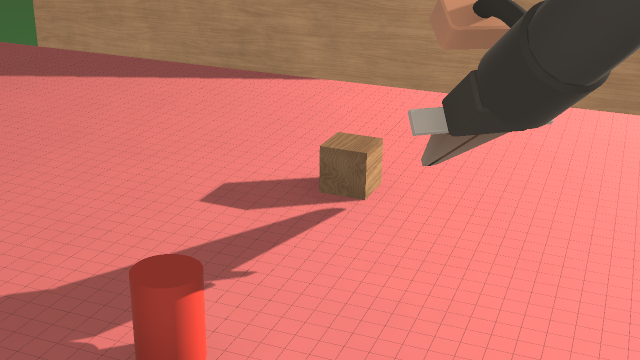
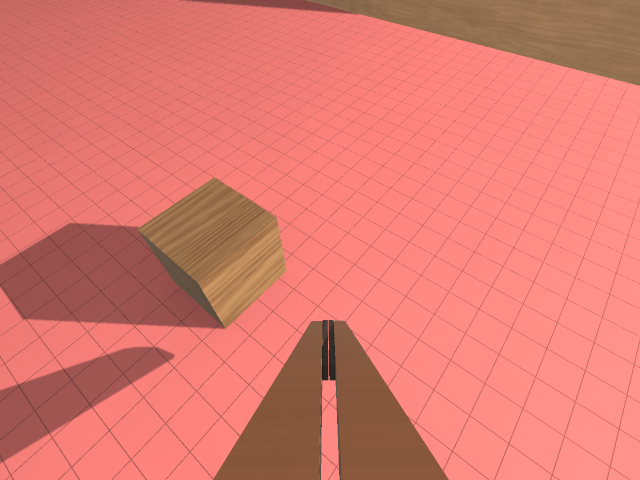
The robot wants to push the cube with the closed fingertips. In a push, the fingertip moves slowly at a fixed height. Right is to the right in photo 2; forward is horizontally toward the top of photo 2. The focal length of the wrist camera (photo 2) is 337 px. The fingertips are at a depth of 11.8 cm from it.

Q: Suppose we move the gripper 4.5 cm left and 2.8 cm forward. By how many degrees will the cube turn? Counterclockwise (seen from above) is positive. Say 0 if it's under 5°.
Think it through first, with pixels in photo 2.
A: The push goes from (328, 326) to (215, 262).
In photo 2, it goes mostly left.
The center of mass is at (220, 252). Projected to the push's height, it's at (212, 234).
The push's line passes below the center of mass.
Pushing left, below the center of mass, turns it clockwise.
Answer: -16

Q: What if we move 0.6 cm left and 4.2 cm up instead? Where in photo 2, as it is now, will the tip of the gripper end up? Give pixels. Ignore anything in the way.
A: (303, 258)
